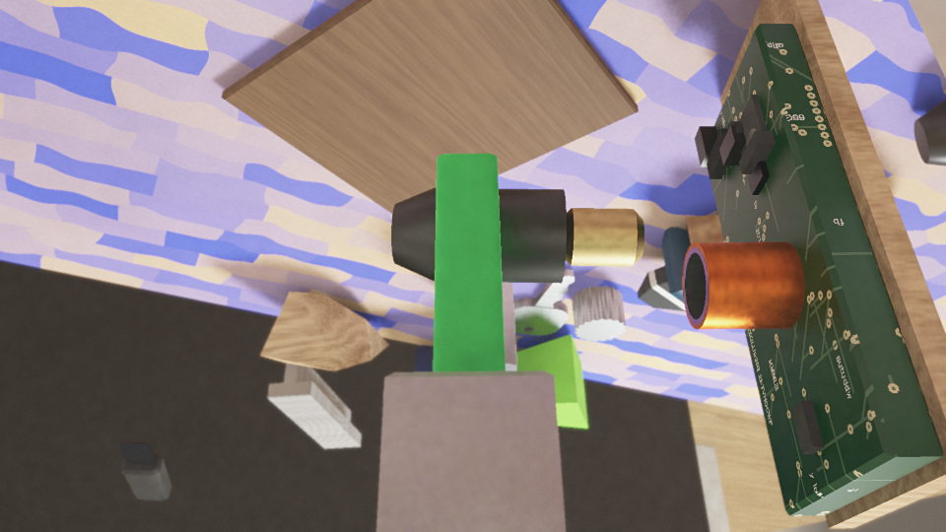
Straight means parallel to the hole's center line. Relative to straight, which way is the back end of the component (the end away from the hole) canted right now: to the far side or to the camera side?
Far side
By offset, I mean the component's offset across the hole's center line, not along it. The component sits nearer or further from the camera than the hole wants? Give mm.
Further, 8.7 mm.
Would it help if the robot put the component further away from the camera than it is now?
No
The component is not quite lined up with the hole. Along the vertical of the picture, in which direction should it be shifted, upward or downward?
Downward
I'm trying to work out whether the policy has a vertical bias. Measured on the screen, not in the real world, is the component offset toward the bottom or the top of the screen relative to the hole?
Top
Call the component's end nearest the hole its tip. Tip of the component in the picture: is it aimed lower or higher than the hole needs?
lower
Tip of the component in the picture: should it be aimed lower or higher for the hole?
higher
